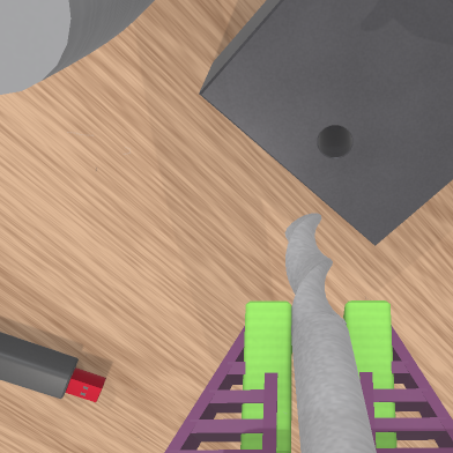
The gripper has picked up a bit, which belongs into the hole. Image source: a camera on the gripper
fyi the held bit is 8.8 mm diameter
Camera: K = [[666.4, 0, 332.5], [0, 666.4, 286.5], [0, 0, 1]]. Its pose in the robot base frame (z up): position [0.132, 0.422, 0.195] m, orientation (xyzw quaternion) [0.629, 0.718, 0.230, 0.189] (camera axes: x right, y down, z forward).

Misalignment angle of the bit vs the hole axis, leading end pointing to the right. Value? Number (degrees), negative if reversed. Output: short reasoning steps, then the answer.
Leading end at (303, 225)
50 mm back along its center line: (323, 359)
If it were straight, that would be at (296, 391)
The difference has a component of 27.6 px to the right
At about 6.85 px/mm, that's 27.6 / 6.85 = 4.0 mm
Its back end leans asin(4.0 / 50) = 5° that way, so its leading end points to the left
Answer: -5

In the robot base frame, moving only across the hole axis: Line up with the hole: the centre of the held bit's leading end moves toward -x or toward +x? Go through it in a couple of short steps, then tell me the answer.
Move to the right ≈ 7.6 mm, along [-0.13, 0.99, 0.00]
Move away from the viewer ≈ -0.3 mm, along [0.99, 0.13, 0.00]
x: 7.6 × -0.13 + -0.3 × 0.99 = -1.3 mm
Answer: -x

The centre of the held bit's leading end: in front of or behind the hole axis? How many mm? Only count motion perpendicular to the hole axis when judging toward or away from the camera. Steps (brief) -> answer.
Leading end at (303, 225), hole at (335, 142)
Gap along the axis ≈ 44.6 mm
Pushed straight in, it lands at (306, 143)
Its miss has a component of 0.9 px away from the viewer
Scale that way ≈ 3.57 px/mm
Offset = 0.9 / 3.57 = 0.3 mm
Answer: 0.3 mm behind

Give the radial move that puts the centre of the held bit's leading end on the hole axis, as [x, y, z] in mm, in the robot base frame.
[-1.3, 7.5, 0.0]

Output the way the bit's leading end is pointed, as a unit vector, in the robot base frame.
[0.12, -0.06, -0.99]

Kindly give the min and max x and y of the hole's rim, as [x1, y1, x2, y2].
[318, 125, 351, 157]

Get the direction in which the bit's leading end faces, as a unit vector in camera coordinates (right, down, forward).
[-0.10, -0.47, 0.88]

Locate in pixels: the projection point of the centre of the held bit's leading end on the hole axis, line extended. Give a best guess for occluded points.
(339, 224)
